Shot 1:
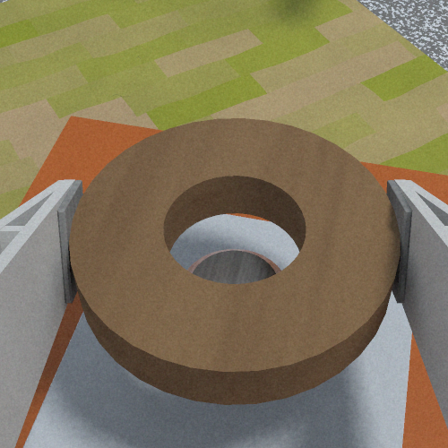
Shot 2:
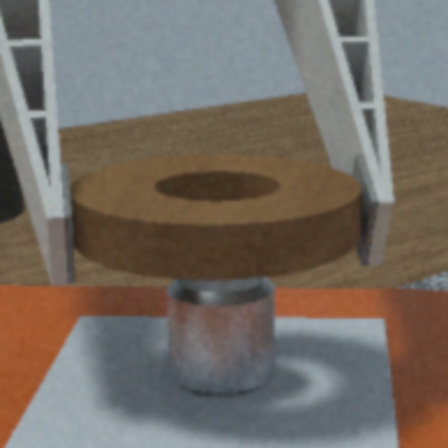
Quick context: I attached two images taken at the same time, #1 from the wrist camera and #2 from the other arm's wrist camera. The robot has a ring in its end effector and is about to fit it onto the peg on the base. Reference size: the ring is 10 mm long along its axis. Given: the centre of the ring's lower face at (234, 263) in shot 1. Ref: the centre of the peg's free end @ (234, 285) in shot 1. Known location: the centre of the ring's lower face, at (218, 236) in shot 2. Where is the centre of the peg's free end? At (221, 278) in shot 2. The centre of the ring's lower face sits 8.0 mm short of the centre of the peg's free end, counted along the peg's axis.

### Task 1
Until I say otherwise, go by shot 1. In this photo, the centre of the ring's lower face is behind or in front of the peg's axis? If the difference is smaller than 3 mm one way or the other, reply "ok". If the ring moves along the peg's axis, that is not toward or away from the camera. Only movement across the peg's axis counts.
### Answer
ok
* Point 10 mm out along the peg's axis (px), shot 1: (234, 250)
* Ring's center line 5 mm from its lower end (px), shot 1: (234, 245)
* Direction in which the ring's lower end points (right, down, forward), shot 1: [0.00, 0.68, 0.73]
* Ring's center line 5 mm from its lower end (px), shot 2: (218, 210)
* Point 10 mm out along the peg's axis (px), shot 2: (219, 227)
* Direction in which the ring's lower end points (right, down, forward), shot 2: [-0.03, 0.95, 0.31]
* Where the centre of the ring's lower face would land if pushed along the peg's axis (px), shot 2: (219, 276)
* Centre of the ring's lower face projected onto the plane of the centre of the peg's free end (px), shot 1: (234, 291)

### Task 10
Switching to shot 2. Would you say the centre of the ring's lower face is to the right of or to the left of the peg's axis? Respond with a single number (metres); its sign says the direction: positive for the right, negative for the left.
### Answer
0.000
